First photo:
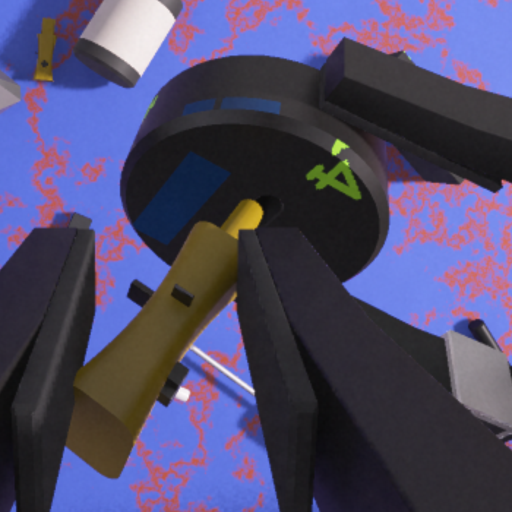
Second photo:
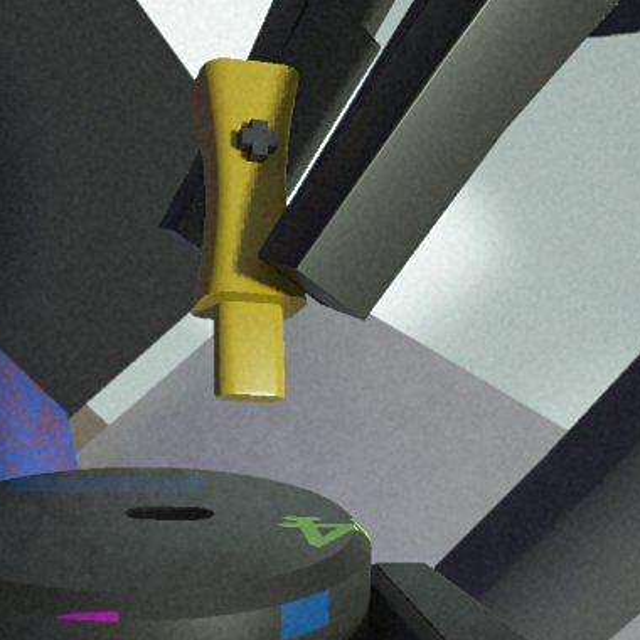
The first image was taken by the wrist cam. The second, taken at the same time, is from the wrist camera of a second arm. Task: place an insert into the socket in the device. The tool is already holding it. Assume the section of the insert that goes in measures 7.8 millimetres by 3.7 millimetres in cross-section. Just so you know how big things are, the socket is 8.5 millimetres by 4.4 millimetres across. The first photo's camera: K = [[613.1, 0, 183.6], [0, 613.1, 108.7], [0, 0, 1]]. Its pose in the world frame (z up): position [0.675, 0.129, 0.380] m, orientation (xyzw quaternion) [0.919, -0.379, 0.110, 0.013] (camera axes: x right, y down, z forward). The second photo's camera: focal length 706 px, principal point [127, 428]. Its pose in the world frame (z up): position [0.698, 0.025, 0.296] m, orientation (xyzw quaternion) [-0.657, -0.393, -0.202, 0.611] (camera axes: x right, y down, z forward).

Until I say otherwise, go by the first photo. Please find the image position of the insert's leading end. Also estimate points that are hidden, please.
[246, 218]
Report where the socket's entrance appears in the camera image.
[261, 212]
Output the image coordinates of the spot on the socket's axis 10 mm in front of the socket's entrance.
[254, 259]
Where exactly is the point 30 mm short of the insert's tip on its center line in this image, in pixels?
[131, 376]
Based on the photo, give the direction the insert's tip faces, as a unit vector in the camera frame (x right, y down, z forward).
[0.49, -0.43, 0.76]
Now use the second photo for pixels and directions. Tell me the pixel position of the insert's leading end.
[249, 398]
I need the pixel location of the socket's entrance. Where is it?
[169, 513]
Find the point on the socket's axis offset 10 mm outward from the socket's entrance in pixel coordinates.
[169, 416]
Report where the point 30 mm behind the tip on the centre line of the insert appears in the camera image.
[244, 144]
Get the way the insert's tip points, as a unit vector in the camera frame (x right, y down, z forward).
[-0.01, 0.98, -0.18]
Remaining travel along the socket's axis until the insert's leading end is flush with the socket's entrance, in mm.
11.1 mm
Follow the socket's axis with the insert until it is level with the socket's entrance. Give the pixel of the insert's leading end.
[247, 498]
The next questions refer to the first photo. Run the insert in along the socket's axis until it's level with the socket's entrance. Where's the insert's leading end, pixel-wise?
[256, 166]
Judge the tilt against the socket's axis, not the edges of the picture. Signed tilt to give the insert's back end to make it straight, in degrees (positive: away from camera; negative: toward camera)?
+8°
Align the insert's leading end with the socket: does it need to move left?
No
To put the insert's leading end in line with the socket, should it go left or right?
Right
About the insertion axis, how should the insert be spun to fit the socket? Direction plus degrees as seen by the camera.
CW 14°
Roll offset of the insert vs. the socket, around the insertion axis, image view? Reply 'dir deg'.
ccw 14
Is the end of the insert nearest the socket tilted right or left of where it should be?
right
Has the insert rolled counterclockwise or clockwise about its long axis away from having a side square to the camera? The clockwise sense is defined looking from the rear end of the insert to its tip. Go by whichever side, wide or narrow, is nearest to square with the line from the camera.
Counterclockwise
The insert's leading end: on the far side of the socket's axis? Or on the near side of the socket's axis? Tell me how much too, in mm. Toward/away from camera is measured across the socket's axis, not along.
Near side, 10.4 mm
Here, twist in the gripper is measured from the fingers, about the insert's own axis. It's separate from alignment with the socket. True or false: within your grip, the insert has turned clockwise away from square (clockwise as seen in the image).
True
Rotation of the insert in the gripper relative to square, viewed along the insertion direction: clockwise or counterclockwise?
Clockwise
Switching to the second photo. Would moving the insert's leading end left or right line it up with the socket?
Left
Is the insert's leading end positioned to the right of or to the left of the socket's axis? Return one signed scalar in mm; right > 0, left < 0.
8.2
